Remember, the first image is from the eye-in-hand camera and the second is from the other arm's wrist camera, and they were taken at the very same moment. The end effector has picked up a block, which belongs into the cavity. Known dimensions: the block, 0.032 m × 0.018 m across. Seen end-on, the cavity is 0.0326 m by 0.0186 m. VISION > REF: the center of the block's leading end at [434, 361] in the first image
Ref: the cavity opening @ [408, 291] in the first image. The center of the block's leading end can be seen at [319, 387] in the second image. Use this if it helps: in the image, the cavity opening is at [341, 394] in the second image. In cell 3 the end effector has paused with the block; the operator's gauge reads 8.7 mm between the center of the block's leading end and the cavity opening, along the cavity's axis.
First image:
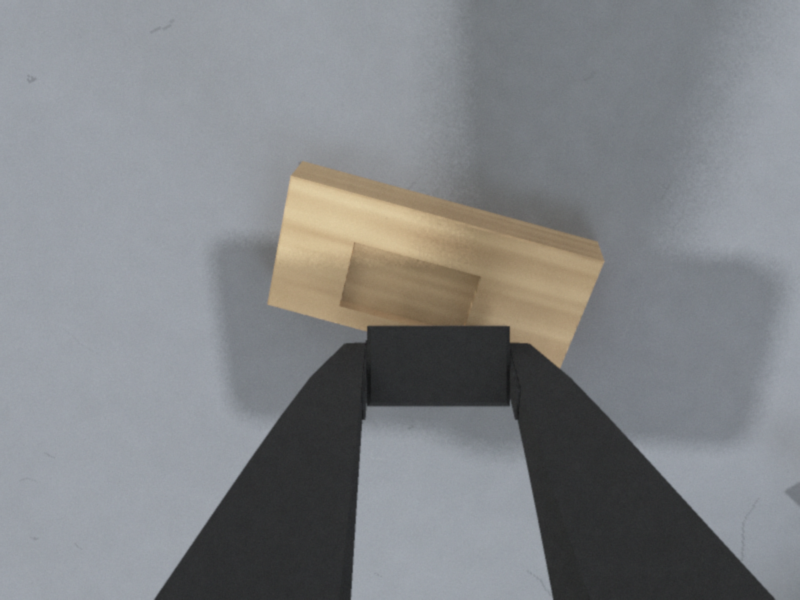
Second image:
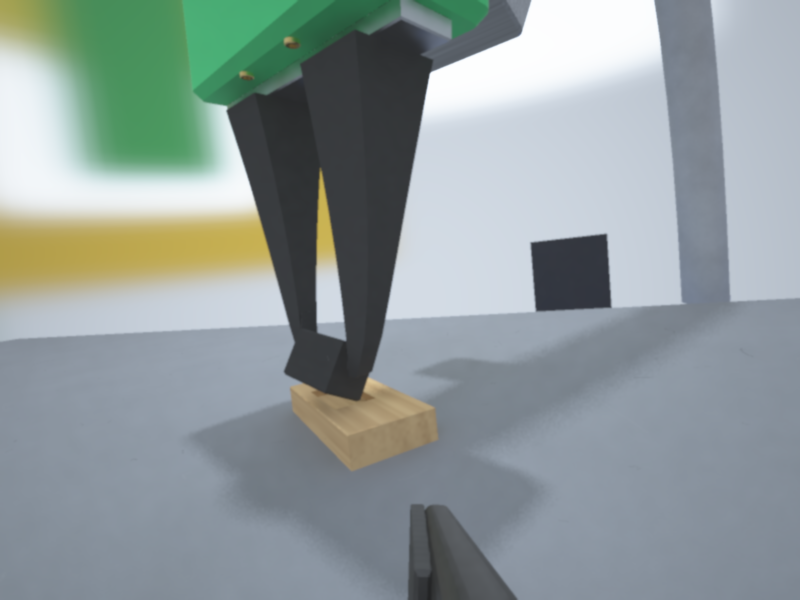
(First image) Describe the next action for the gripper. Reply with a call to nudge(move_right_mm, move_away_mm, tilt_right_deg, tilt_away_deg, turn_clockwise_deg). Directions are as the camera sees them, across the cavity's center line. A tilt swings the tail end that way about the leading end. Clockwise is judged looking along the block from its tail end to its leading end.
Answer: nudge(-9.3, -13.6, -2, 29, 15)
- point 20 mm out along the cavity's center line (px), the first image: [400, 329]
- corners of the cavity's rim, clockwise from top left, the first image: [354, 242], [481, 276], [460, 339], [339, 306]
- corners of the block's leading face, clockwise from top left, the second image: [285, 374], [315, 382], [356, 401], [324, 393]
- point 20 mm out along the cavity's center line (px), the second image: [336, 351]
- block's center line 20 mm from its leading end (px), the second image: [336, 341]
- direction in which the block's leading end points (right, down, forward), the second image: [-0.32, 0.93, -0.18]
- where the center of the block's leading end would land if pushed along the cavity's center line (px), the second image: [322, 408]
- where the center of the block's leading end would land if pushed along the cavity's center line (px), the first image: [436, 343]
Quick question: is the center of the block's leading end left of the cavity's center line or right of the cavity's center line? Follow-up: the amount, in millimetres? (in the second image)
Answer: left, 8.7 mm
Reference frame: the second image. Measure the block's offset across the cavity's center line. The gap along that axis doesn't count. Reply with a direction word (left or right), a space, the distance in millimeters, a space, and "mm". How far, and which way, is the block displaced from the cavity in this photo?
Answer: left 8.7 mm
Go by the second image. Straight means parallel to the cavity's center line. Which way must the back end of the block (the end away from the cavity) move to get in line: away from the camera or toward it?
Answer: Toward it
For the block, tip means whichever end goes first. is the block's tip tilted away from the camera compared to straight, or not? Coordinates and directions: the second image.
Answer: no
